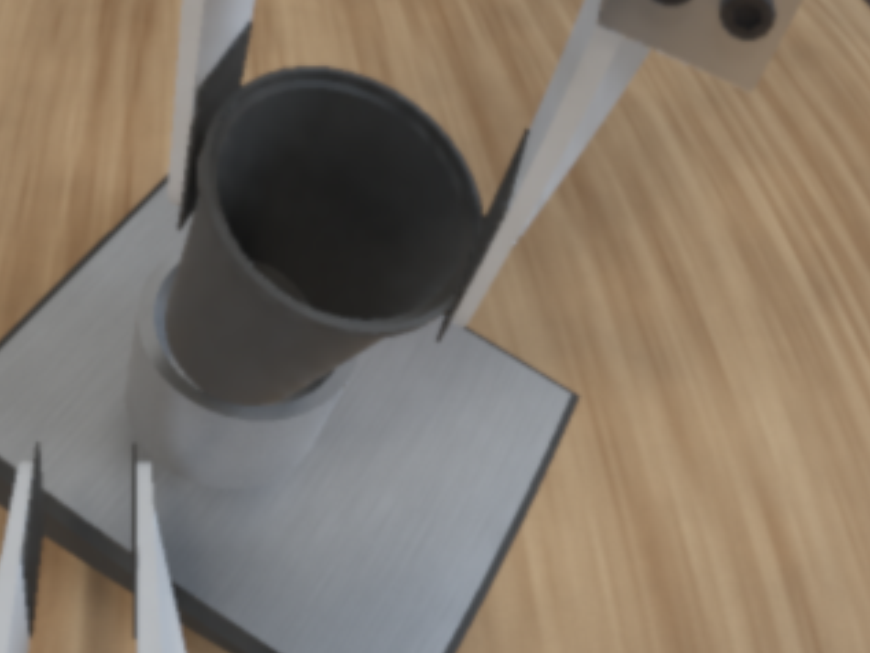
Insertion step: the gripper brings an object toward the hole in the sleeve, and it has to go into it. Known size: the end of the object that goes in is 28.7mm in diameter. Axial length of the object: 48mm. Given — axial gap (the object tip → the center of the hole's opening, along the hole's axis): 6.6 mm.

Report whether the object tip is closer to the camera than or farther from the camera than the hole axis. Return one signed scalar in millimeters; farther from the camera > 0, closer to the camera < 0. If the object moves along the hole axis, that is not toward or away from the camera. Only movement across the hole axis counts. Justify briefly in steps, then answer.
Tip at (243, 328), hole at (251, 320)
Gap along the axis ≈ 6.6 mm
Pushed straight in, it lands at (237, 348)
Its miss has a component of 31.0 px closer to the camera
Scale that way ≈ 4.49 px/mm
Offset = 31.0 / 4.49 = 6.9 mm
Answer: -6.9
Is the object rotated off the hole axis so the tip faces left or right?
Left
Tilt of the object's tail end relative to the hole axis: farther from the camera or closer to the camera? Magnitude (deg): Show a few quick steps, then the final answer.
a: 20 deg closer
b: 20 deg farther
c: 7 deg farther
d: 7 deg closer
Tip at (243, 328)
30 mm back along its center line: (303, 251)
If it were straight, that would be at (278, 220)
The difference has a component of 18.9 px closer to the camera
At about 5.03 px/mm, that's 18.9 / 5.03 = 3.8 mm
Its tail end leans asin(3.8 / 30) = 7° that way, so its tip points farther from the camera
Answer: d
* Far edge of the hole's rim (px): (274, 248)
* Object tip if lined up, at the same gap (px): (257, 300)
